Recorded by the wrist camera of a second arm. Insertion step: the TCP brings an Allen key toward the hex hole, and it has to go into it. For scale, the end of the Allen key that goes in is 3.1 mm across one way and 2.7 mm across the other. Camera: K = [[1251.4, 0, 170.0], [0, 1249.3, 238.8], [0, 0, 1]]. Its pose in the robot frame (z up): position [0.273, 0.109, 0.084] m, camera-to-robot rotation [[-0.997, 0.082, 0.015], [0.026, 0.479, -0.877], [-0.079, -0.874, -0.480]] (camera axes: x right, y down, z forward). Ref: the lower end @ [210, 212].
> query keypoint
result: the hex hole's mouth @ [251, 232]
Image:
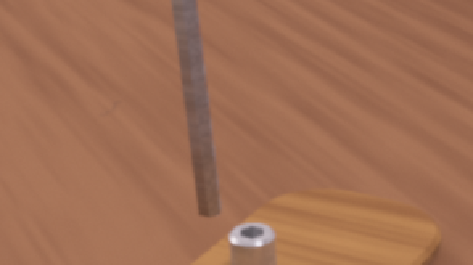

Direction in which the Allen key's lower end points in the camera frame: [0.12, 0.86, 0.50]
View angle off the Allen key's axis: 61°

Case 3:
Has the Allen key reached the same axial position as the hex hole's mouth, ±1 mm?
No
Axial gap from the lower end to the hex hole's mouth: 3.3 mm
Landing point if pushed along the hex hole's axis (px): [212, 235]

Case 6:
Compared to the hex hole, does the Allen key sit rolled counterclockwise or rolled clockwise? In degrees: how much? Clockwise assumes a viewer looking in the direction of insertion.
Hard to tell from this view: probably between 8° clockwise and 22° counterclockwise. I'd look again from closer, or from another side.

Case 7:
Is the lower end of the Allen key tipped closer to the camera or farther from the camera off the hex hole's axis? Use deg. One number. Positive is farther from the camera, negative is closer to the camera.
1

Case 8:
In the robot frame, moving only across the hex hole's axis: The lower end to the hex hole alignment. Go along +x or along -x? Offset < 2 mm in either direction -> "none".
-x

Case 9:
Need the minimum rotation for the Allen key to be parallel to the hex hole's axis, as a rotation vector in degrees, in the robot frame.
[1, -3, 0]

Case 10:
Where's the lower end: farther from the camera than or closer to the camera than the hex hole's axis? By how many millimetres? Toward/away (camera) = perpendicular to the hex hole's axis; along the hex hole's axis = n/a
Closer, 0.1 mm

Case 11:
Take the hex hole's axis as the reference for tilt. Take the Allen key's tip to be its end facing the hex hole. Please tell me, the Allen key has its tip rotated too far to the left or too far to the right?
Too far to the right.

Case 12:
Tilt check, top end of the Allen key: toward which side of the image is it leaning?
Left

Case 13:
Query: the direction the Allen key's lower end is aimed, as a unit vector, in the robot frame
[-0.05, -0.02, -1.00]

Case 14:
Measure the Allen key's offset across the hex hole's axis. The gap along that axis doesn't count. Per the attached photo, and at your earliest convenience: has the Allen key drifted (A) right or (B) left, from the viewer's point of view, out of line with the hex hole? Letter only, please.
B

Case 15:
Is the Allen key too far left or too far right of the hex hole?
left

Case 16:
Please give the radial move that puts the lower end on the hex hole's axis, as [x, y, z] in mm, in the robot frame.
[-5.1, 0.1, 0.0]
